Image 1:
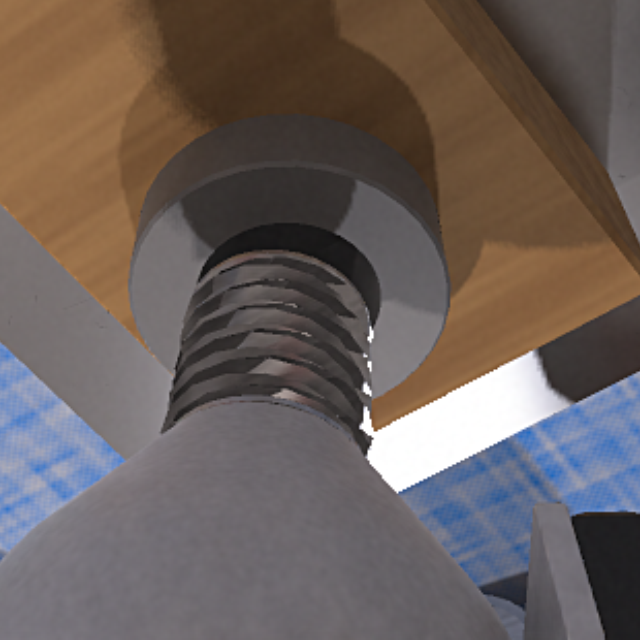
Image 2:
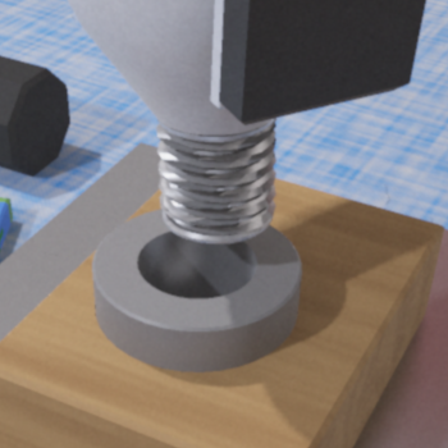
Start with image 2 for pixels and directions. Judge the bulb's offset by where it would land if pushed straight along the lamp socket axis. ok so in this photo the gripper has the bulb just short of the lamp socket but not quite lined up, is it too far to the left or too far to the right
too far to the right
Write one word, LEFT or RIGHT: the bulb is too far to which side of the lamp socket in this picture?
RIGHT
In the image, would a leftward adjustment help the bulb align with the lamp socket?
Yes
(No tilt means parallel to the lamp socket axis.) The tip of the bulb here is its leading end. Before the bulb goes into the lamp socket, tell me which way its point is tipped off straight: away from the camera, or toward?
Toward
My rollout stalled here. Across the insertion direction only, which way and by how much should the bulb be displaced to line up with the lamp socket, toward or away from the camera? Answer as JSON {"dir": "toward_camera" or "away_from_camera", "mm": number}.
{"dir": "toward_camera", "mm": 2}
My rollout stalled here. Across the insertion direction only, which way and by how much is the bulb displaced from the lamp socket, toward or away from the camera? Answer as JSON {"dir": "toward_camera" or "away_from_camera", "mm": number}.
{"dir": "away_from_camera", "mm": 2}
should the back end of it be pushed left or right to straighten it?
right
